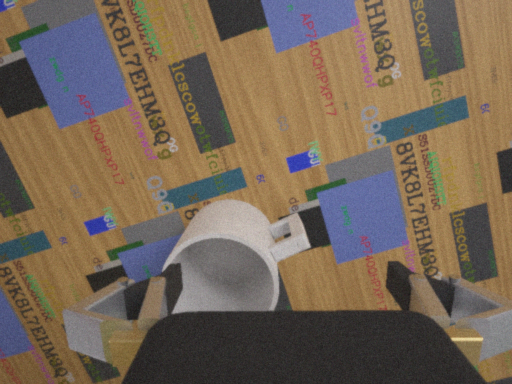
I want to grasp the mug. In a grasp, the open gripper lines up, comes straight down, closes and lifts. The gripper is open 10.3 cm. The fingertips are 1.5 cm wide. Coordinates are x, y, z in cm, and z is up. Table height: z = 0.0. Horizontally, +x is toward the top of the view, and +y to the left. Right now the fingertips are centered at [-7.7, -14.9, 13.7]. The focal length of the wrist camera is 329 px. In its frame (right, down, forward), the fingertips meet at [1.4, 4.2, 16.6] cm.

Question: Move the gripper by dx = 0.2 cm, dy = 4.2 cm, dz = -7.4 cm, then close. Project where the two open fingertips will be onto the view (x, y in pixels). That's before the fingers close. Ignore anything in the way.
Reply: [149, 222] and [291, 220]

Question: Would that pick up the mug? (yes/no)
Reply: no

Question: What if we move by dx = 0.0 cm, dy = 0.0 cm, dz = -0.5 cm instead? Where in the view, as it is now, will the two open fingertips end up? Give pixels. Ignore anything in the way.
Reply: [184, 271] and [382, 269]

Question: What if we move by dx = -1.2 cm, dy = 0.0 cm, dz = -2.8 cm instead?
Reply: [194, 271] and [367, 269]

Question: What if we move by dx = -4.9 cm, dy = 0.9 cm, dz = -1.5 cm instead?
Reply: [178, 337] and [353, 336]

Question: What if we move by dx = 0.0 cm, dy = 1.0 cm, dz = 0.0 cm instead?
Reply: [161, 276] and [365, 274]
